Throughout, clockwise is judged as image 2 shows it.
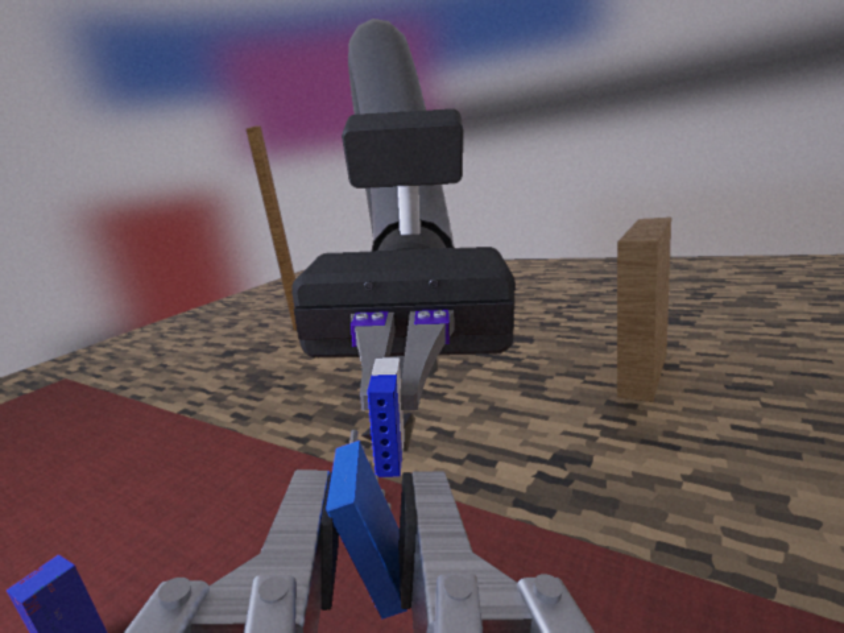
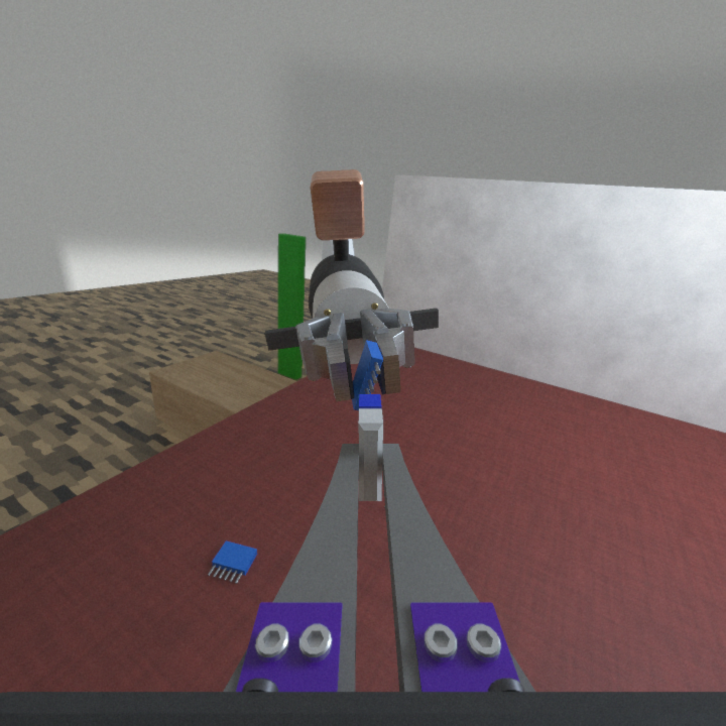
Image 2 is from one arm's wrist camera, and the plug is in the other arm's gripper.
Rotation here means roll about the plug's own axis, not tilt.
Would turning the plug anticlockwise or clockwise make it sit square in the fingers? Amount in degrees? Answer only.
23° anticlockwise
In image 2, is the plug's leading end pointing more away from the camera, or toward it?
toward
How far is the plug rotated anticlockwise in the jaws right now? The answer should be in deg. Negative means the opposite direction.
-23
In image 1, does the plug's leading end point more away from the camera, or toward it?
away
